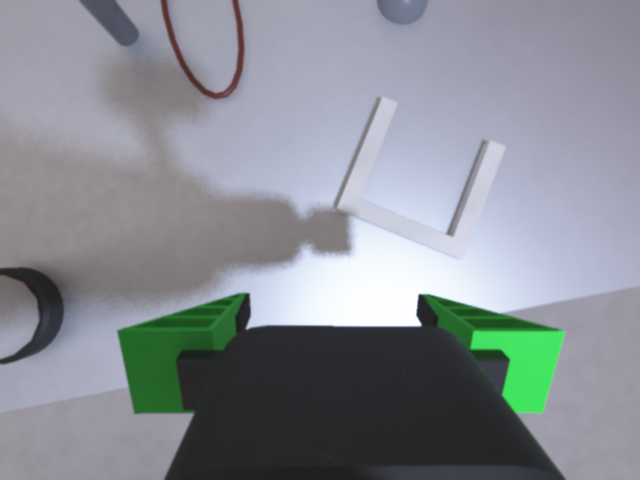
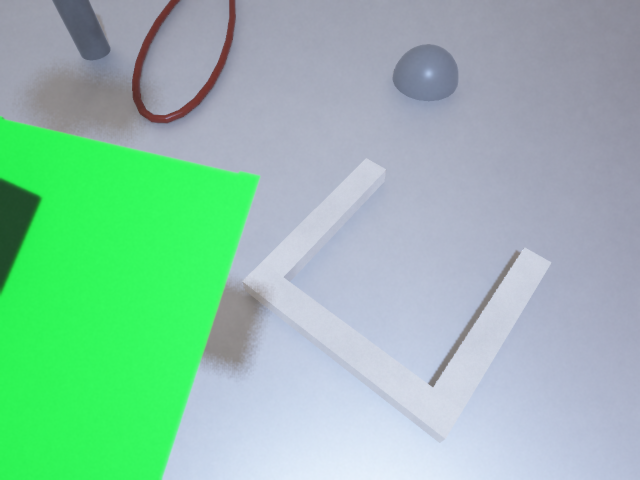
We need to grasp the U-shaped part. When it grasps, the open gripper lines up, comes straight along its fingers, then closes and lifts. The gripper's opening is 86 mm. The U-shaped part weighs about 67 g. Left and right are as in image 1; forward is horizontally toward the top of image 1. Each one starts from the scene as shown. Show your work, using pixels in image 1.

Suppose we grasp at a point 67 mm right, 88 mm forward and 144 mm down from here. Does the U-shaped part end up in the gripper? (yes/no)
Open fingertips: (348, 193) and (433, 194)
Their height above the table: 8 mm
Way in: a finger hits the U-shaped part at (346, 200).
Answer: no

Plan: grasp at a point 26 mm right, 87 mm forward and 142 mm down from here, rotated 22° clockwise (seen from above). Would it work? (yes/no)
Open fingertips: (311, 177) and (391, 210)
Their height above the table: 10 mm
Way in: a finger hits the U-shaped part at (390, 217).
Answer: no

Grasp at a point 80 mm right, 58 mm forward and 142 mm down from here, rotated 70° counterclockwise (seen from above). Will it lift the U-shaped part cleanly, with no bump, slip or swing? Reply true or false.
Open fingertips: (391, 263) and (419, 183)
Their height above the table: 10 mm
Way in: clear.
The fingers overlap it by 5 mm from their tips.
Width at the pads: 16 mm
Once gripped, the pads press on it head-on.
Weight: about 67 g
Center of mass: (414, 192)
The pads can hold that.
Answer: true

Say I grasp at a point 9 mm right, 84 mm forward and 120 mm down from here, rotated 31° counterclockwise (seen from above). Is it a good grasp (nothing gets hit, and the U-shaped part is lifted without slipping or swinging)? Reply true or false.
Open fingertips: (295, 216) and (374, 169)
Their height above the table: 32 mm
Way in: clear.
Between the pads: nothing. They close 18 mm short of it.
Answer: false

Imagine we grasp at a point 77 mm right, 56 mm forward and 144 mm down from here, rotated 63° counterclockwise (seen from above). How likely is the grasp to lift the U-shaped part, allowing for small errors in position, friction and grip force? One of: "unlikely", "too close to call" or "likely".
Open fingertips: (382, 263) and (420, 187)
Their height above the table: 8 mm
Way in: clear.
The fingers overlap it by 7 mm from their tips.
Width at the pads: 17 mm
Once gripped, the pads press on it head-on.
Weight: about 67 g
Center of mass: (414, 192)
The pads can hold that.
Answer: likely
